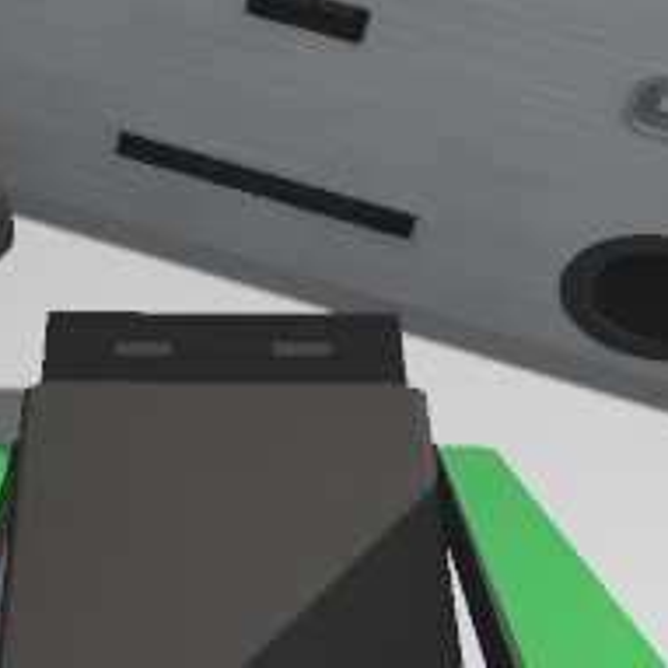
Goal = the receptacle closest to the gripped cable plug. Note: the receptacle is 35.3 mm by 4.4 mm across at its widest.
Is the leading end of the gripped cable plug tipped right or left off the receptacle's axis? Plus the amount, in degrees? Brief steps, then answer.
Leading end at (222, 323)
30 mm back along its center line: (226, 630)
If it were straight, that would be at (144, 615)
The difference has a component of 83.8 px right
At about 12.1 px/mm, that's 83.8 / 12.1 = 6.9 mm
Its tail end leans asin(6.9 / 30) = 13° that way, so its leading end points left
So: 13° left
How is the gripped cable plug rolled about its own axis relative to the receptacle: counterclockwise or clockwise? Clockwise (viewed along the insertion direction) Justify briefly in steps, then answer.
Across its leading end, its midline runs from (48, 322) to (397, 324)
Matched to the receptacle, that would run from (48, 305) to (393, 340)
So it's rolled about 9° counterclockwise
So: counterclockwise
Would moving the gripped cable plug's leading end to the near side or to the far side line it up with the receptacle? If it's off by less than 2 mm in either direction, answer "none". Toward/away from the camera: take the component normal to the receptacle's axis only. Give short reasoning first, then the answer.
Leading end at (222, 323), receptacle at (263, 185)
Gap along the axis ≈ 23.9 mm
Pushed straight in, it lands at (268, 149)
Its miss has a component of 35.6 px to the near side
Scale that way ≈ 5.9 px/mm
Offset = 35.6 / 5.9 = 6.0 mm
So: far side
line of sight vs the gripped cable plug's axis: 55°
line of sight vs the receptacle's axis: 49°
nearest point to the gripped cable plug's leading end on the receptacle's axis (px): (217, 359)
